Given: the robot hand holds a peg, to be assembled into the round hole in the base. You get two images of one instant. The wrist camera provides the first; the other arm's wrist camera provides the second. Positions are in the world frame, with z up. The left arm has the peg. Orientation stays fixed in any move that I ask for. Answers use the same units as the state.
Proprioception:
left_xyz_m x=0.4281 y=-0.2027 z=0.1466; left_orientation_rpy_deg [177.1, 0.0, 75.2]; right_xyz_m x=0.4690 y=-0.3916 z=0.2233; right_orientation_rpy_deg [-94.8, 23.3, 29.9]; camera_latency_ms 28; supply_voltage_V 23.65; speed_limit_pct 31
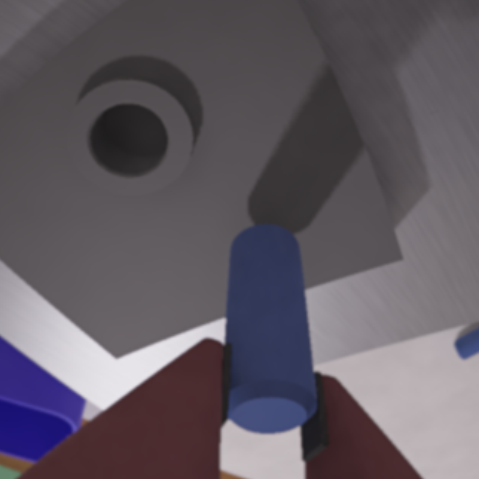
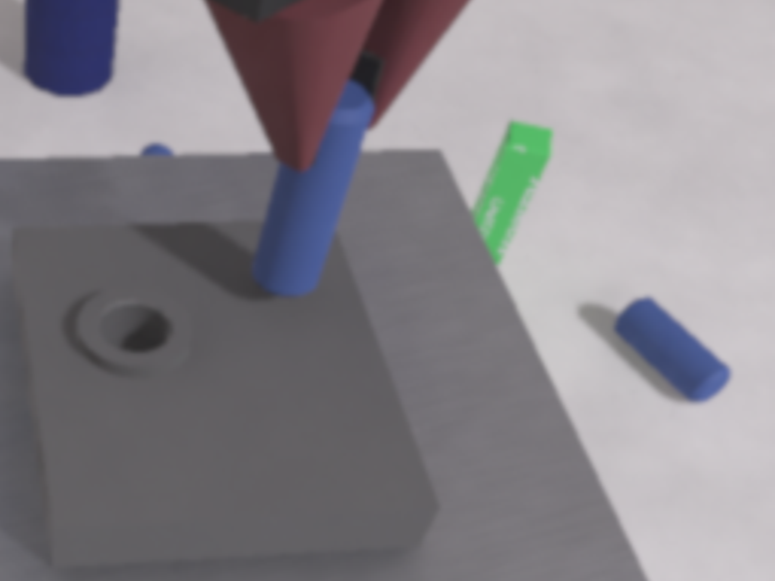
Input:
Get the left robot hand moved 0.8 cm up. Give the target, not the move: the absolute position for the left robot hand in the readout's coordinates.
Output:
x=0.4281 y=-0.2027 z=0.1546
